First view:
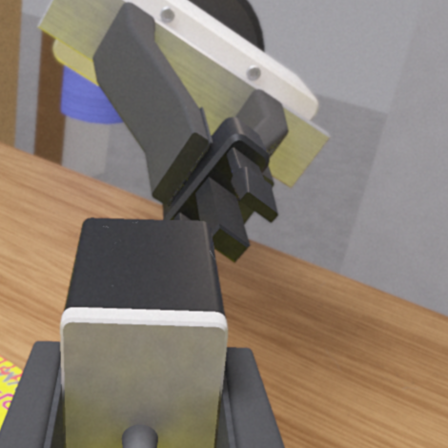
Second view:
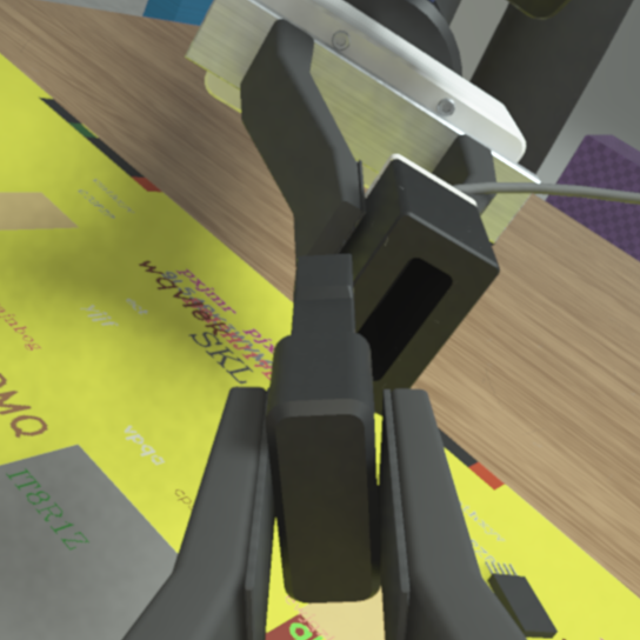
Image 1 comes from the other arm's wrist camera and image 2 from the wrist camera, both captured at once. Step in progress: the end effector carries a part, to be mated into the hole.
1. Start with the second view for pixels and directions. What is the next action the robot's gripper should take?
Turn the part 34.8° clockwise, as seen from its back end. Shift the part 10 mm to the right and 11 mm away from the viewer. Then guide it straight in.
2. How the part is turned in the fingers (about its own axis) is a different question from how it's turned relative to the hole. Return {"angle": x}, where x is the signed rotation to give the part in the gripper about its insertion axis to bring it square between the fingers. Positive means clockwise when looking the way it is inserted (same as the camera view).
{"angle": 4.2}
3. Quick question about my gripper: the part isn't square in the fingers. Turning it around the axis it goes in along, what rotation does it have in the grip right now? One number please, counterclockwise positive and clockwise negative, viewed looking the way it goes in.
4.2°
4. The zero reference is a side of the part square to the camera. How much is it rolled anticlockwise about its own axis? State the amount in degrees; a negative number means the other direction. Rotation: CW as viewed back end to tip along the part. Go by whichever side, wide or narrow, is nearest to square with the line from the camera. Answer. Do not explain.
+3.8
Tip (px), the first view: (227, 244)
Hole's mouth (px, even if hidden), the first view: (143, 317)
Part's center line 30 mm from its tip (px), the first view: (213, 185)
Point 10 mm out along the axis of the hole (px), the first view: (143, 286)
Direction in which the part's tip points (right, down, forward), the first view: [-0.02, 0.48, -0.87]
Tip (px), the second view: (328, 321)
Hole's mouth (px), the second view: (394, 321)
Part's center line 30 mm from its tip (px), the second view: (327, 455)
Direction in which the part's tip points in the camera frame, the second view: [0.01, -0.51, 0.86]
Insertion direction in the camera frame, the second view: [0.01, -0.50, 0.87]
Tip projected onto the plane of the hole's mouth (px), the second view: (329, 260)
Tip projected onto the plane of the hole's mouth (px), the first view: (238, 300)
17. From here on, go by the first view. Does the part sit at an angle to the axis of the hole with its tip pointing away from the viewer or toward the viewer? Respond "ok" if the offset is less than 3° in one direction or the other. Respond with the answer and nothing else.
ok
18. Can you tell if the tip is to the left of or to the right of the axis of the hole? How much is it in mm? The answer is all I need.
Right, 15 mm
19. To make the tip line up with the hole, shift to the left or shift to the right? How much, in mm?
Left, 15 mm
